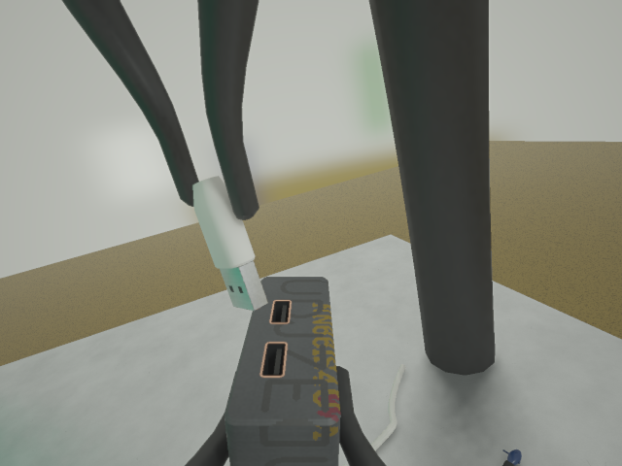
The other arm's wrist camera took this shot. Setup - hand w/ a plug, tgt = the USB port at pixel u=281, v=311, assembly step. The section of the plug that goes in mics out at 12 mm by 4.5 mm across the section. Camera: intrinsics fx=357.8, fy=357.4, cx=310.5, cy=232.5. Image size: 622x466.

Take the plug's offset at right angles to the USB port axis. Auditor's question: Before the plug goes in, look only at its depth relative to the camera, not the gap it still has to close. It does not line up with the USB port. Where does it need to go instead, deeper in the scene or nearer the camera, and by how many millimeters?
Deeper in the scene, 17 mm

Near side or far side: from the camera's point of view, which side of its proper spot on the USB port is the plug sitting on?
Near side

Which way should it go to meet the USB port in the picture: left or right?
Right

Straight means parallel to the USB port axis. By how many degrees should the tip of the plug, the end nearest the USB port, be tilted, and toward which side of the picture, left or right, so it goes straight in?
15.7° to the left

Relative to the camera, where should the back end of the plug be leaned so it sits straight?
Toward the camera
